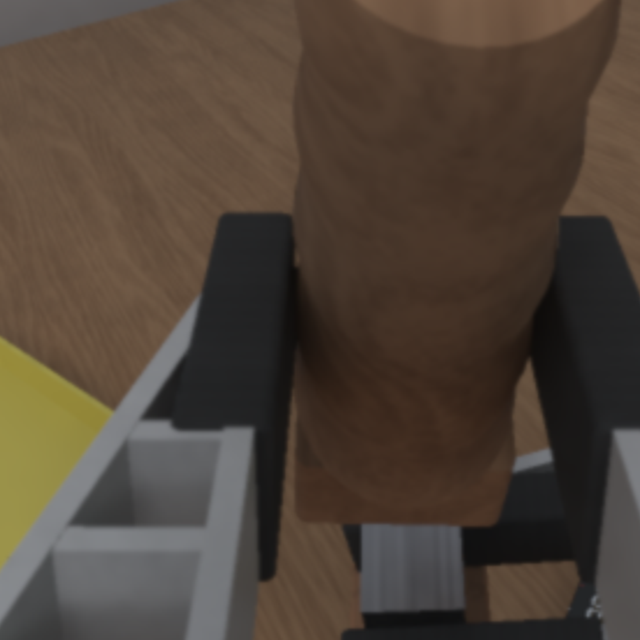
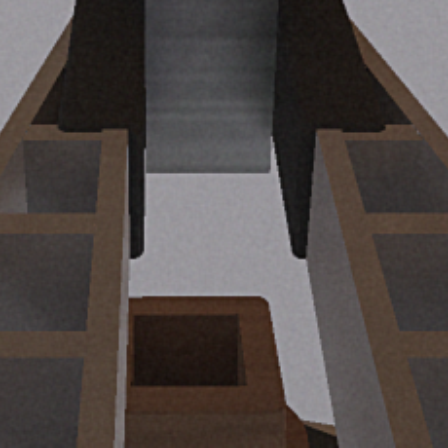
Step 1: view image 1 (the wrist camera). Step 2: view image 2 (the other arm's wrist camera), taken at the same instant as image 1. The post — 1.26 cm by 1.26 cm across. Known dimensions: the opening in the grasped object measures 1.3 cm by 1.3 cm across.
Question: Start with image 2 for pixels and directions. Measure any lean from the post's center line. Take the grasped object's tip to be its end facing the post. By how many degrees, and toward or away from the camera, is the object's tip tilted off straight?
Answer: 7.4 degrees, away from the camera.
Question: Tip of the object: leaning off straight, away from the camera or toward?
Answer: Away
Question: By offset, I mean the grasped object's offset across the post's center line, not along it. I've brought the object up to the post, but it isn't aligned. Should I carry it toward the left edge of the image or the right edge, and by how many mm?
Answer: The right edge, 2 mm
